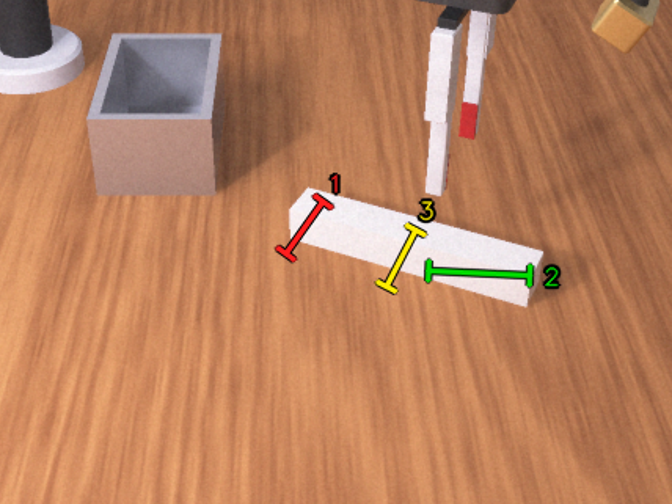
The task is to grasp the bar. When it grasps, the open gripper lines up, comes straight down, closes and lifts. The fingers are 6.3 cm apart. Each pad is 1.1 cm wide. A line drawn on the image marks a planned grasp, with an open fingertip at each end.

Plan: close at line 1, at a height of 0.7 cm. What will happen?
It's held firmly, and lifts cleanly.
